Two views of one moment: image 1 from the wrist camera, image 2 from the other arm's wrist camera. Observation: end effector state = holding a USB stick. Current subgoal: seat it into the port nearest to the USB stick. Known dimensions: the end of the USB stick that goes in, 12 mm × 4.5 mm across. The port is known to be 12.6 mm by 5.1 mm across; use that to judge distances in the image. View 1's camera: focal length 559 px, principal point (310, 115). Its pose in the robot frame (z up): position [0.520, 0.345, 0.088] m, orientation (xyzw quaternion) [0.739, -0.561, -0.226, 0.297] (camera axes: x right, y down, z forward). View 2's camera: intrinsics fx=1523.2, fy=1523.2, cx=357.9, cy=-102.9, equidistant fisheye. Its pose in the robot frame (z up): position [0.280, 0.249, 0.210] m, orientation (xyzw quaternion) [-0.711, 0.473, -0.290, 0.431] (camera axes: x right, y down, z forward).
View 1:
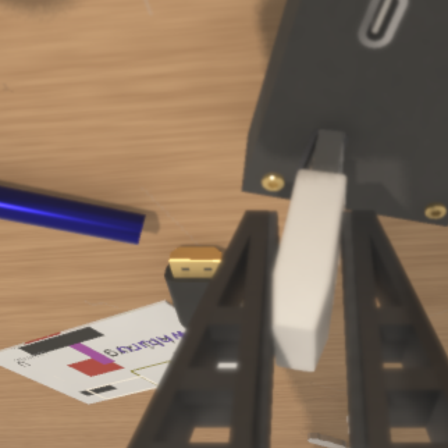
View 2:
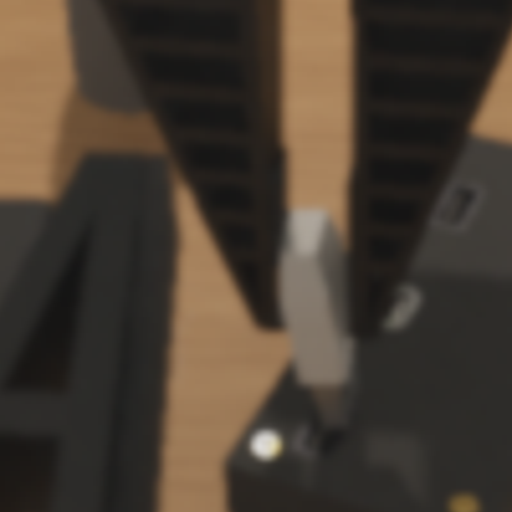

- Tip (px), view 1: (330, 153)
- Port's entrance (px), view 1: (321, 156)
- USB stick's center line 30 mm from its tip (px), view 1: (303, 299)
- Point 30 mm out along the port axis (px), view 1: (324, 303)
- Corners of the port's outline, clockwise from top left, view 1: (317, 132), (344, 137), (324, 179), (300, 175)
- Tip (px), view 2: (340, 404)
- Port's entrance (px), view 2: (328, 426)
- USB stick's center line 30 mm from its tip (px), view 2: (311, 268)
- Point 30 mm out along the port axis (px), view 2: (326, 297)
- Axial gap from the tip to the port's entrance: 2 mm
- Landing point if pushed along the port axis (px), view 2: (340, 413)
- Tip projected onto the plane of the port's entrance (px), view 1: (330, 145)
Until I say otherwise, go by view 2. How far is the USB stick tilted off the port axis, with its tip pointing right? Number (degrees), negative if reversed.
9
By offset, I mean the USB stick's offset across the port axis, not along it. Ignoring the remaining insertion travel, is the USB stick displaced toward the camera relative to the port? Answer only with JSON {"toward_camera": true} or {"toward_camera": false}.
{"toward_camera": false}
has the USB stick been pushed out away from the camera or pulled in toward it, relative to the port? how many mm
pushed out away from the camera, 3 mm
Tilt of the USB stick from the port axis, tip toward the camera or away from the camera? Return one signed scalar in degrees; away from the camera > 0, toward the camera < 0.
-4
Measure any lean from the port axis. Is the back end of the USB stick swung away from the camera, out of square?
Yes
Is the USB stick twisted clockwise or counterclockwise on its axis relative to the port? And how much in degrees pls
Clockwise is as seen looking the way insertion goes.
Counterclockwise, 16°
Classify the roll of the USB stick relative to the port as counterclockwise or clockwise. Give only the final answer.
Counterclockwise
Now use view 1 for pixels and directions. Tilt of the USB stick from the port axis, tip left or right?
Right
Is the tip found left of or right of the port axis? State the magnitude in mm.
Right, 2 mm
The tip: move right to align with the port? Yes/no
No
